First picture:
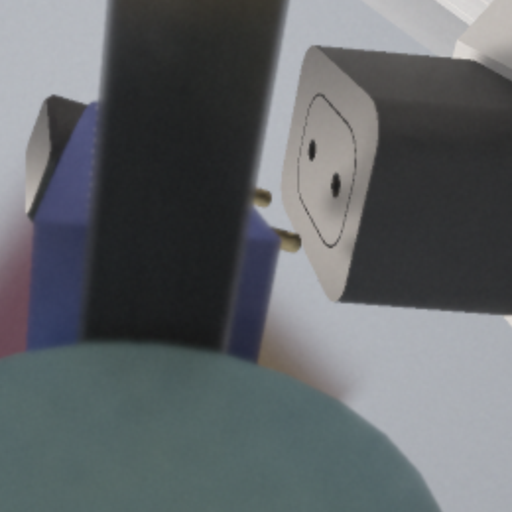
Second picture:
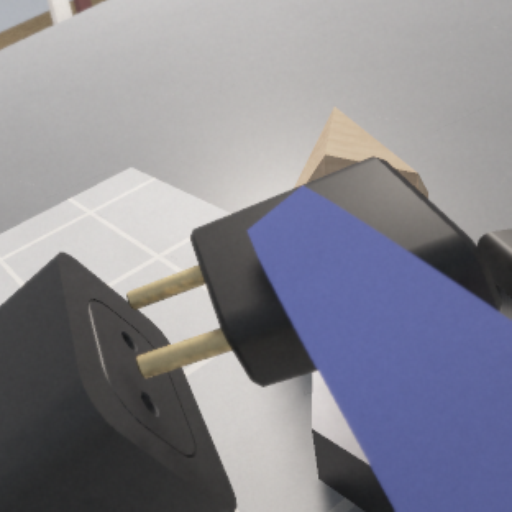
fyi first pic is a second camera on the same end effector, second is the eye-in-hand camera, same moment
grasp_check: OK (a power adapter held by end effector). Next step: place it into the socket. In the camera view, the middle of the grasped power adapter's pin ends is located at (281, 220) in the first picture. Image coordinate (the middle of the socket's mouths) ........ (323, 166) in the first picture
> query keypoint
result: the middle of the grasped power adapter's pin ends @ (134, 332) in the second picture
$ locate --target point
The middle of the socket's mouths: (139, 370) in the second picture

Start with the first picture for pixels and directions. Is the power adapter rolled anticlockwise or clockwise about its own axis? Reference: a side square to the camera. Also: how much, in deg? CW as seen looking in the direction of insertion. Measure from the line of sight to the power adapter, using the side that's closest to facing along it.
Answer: 24.9 degrees clockwise
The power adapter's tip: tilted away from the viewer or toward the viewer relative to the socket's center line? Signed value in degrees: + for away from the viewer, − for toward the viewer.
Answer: 14.0
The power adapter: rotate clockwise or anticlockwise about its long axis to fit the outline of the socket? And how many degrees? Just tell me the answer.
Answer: 0.9 degrees anticlockwise
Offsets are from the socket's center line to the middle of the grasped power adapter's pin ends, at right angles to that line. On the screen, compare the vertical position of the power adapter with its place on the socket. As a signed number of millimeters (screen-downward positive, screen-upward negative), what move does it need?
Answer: -13 mm
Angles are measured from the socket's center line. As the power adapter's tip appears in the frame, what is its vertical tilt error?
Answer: Tip tilted down
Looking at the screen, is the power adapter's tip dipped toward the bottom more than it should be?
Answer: Yes
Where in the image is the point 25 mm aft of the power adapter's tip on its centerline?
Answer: (185, 193)
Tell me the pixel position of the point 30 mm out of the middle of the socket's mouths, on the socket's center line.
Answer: (196, 155)
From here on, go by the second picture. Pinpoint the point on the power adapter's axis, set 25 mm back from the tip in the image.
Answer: (247, 292)
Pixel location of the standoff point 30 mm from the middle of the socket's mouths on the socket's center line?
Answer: (239, 292)
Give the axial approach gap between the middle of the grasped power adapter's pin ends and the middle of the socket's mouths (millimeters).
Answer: 9
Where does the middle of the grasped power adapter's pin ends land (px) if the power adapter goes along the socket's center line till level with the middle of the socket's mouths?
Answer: (105, 355)
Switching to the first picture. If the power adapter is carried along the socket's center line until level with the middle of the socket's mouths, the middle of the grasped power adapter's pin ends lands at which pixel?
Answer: (318, 223)
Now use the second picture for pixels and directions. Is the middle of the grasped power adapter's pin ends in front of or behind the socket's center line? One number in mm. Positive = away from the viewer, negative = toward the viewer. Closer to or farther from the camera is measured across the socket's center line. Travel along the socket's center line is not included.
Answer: -12
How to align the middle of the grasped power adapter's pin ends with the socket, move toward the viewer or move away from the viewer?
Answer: Away
